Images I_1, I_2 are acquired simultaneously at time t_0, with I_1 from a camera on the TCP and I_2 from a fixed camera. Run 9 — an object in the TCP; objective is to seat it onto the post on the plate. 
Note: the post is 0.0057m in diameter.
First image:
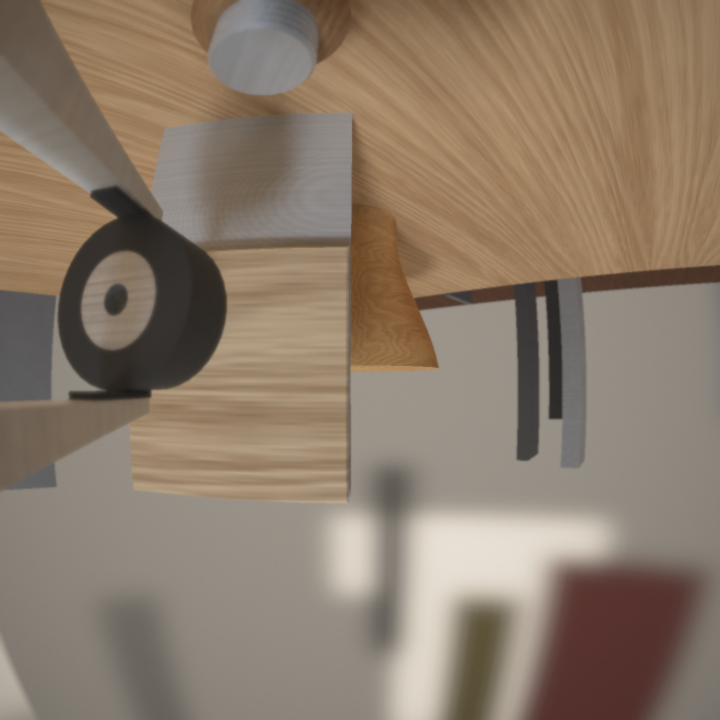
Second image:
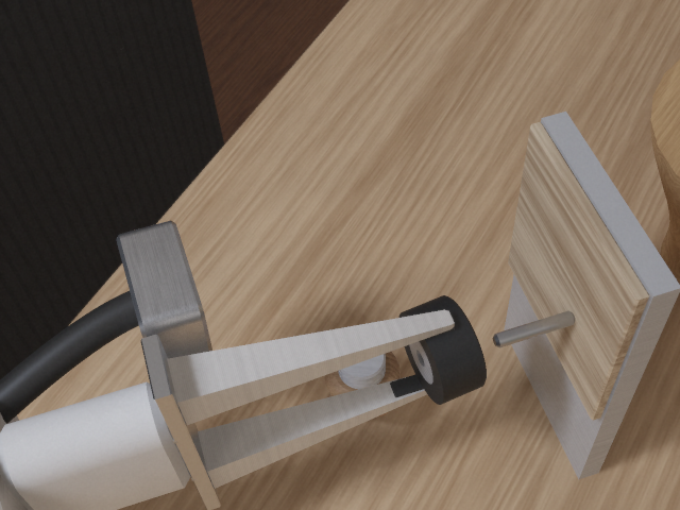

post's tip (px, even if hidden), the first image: (152, 339)
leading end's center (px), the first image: (160, 313)
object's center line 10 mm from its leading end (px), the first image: (137, 306)
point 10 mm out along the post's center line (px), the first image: (134, 334)
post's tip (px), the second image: (494, 341)
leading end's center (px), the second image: (463, 340)
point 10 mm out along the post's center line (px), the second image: (469, 349)
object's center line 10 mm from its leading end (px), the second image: (440, 350)
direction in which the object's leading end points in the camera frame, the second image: [0.91, -0.35, 0.20]
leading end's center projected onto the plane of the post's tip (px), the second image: (485, 333)
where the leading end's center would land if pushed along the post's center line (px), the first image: (175, 319)

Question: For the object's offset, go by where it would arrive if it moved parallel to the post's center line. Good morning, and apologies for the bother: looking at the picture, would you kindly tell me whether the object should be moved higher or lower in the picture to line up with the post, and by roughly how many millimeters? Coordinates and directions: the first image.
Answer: Lower, by 7 mm

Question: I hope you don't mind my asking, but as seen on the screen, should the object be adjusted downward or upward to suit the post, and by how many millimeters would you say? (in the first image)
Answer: Downward, 7 mm

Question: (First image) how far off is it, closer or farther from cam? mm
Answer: closer, 5 mm

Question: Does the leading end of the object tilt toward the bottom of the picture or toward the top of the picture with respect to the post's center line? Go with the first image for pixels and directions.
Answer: up

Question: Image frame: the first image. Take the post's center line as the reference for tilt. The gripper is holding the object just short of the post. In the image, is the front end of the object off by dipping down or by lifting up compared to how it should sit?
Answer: up

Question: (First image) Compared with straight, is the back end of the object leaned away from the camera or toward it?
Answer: Away from the camera

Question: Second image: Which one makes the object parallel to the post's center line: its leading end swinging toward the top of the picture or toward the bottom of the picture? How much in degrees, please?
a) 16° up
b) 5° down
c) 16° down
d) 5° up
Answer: b

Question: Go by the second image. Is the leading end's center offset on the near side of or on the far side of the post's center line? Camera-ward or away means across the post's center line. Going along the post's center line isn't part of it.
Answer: far side

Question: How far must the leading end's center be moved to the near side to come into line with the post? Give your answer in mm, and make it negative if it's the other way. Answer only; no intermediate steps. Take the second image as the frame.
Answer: 8
